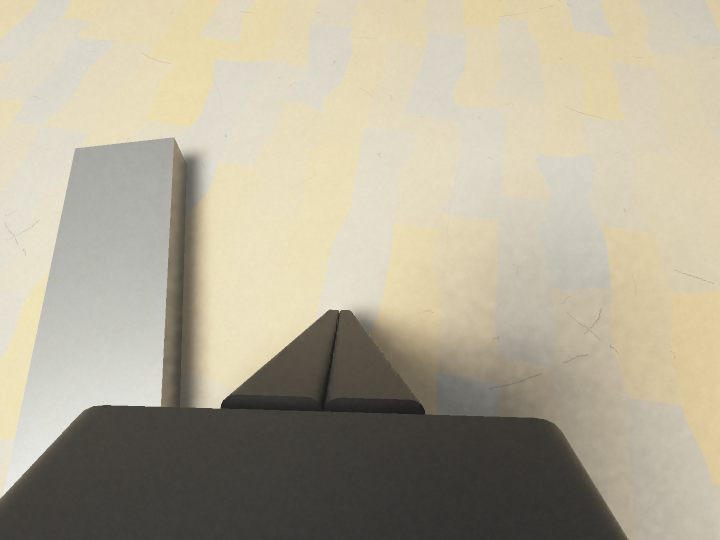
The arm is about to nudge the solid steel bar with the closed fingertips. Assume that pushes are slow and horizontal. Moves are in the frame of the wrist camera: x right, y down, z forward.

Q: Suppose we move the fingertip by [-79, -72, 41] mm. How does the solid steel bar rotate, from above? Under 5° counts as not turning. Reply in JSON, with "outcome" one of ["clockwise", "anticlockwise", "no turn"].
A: {"outcome": "anticlockwise"}
